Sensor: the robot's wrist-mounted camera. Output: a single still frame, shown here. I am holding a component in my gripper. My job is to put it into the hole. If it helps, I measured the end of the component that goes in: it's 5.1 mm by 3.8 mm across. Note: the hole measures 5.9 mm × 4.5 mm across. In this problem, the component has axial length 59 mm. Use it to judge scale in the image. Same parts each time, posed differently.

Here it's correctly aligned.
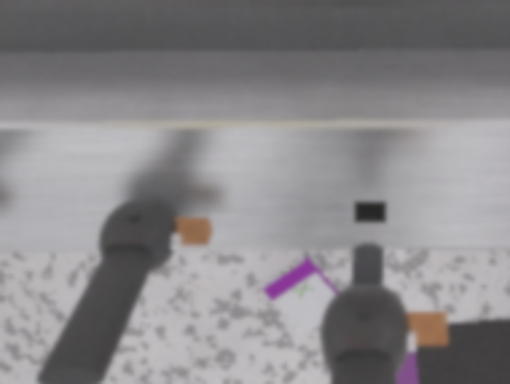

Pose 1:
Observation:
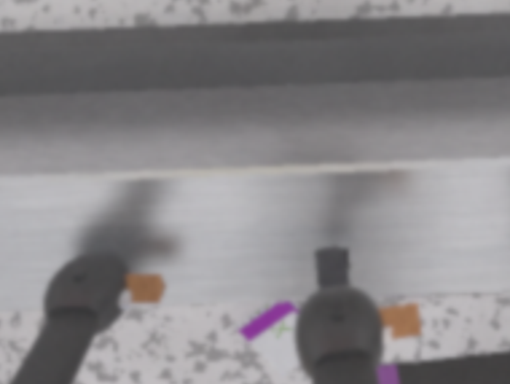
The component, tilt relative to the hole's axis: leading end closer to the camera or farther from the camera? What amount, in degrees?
1° farther
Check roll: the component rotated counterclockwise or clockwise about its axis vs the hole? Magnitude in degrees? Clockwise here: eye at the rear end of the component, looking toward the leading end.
2° counterclockwise
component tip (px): [329, 251]
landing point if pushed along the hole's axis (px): [330, 243]

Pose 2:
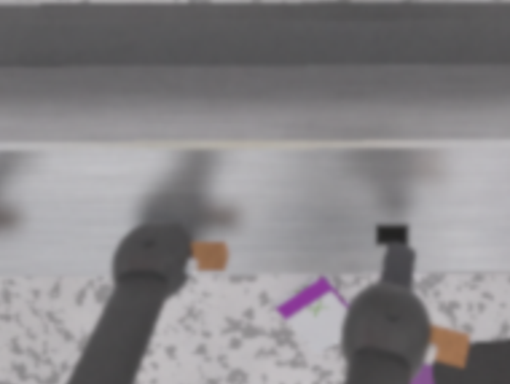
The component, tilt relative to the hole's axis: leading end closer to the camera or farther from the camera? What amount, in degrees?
0°
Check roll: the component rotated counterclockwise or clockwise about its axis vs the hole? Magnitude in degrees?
14° clockwise
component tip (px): [401, 248]
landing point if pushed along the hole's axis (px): [400, 230]

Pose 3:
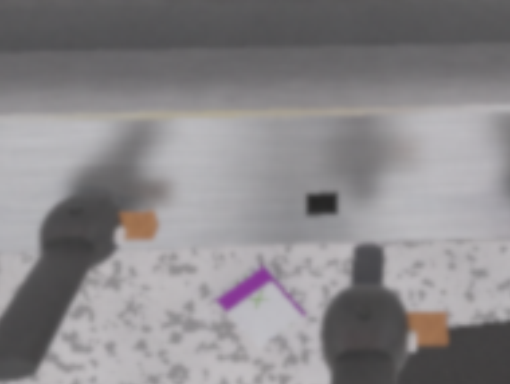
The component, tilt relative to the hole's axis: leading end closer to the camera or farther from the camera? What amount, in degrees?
2° closer
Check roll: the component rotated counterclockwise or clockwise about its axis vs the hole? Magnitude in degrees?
0°
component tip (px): [369, 247]
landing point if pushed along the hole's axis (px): [368, 221]
